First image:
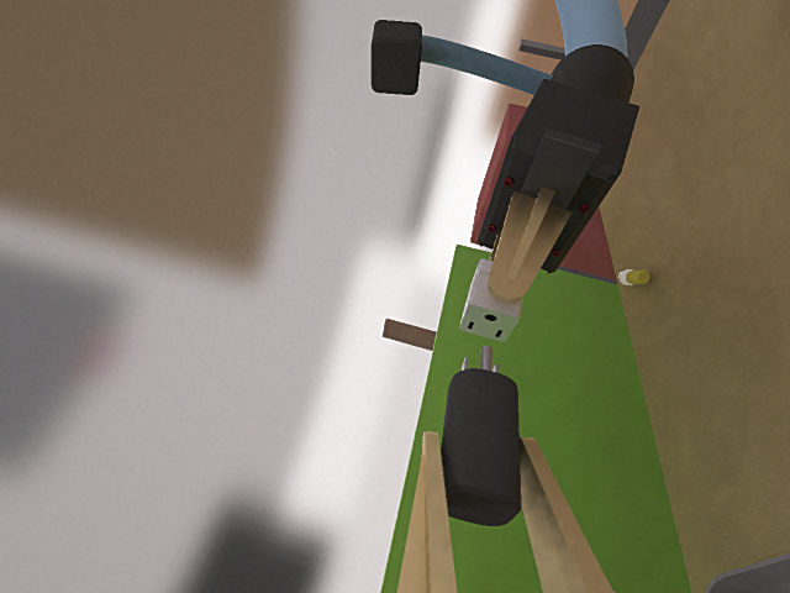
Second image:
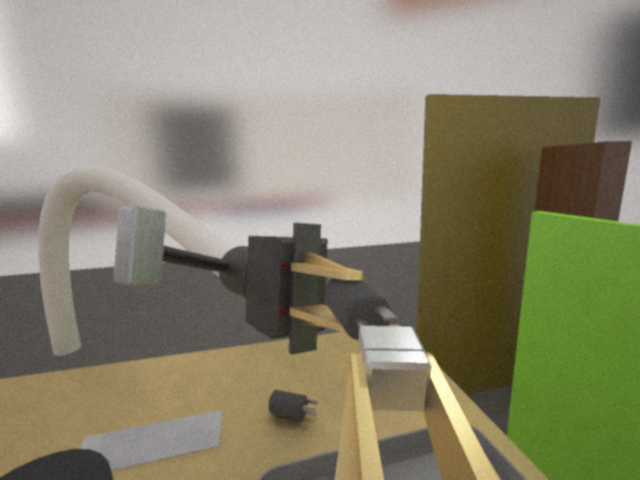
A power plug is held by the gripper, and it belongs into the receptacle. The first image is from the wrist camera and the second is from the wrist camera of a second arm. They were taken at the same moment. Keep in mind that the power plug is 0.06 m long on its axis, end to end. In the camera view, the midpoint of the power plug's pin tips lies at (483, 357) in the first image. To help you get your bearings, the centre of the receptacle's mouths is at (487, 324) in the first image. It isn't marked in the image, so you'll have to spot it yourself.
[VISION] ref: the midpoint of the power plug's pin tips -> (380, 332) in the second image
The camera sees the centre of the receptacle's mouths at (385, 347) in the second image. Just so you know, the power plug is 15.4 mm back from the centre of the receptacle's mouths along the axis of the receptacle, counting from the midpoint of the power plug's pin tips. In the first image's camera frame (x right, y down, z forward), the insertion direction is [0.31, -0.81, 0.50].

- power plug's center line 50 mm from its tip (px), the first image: (477, 478)
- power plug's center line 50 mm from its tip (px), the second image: (348, 297)
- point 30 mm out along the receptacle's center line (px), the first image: (473, 388)
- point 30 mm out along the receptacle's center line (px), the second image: (374, 315)
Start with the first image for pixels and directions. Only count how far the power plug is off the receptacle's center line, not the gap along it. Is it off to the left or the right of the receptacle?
right
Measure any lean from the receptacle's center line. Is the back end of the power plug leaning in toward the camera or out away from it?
toward
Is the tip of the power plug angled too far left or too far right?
Too far left
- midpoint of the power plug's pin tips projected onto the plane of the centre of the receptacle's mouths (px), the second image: (386, 350)
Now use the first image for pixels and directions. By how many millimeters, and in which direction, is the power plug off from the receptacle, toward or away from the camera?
1.0 mm away from the camera
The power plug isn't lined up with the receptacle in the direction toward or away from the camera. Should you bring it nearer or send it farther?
Nearer
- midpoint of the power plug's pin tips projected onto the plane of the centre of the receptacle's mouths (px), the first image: (490, 325)
